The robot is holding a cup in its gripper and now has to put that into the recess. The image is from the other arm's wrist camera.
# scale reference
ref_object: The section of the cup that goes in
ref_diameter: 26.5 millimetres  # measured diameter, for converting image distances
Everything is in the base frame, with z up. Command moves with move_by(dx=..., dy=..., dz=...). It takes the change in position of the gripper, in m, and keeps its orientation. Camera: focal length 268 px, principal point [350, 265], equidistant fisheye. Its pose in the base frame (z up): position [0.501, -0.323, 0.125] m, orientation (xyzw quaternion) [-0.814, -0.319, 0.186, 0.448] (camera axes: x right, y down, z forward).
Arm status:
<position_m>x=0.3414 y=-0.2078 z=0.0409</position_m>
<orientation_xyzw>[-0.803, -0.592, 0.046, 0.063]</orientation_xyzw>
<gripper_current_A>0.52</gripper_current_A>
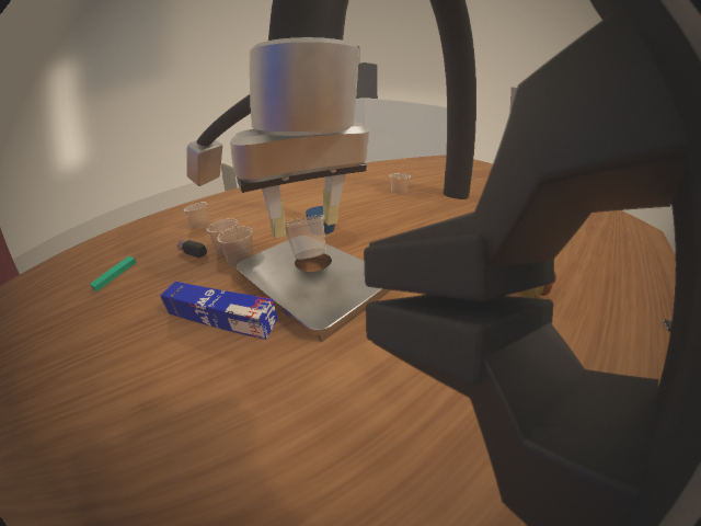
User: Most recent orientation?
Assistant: [-0.803, -0.592, 0.046, 0.063]
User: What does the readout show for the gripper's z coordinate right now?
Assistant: 0.0409
